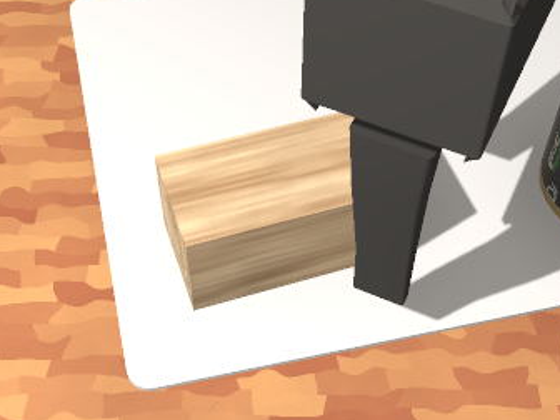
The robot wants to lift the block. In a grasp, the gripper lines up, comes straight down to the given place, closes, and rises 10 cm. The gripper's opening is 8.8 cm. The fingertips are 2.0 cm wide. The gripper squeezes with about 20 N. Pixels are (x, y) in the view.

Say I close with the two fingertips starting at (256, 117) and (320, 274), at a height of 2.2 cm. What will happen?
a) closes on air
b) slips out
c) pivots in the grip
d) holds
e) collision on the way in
d
